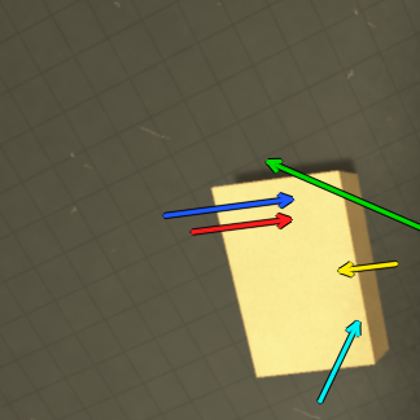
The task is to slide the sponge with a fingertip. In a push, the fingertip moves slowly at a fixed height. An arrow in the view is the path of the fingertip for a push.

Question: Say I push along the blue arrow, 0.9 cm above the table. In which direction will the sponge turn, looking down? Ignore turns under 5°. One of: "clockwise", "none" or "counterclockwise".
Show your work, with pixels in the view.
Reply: The push goes from (165, 215) to (290, 199).
In the view, it goes mostly right.
The center of mass is at (307, 274). Projected to the push's height, it's at (311, 273).
The push's line passes above the center of mass.
Pushing right, above the center of mass, turns it clockwise.
Answer: clockwise
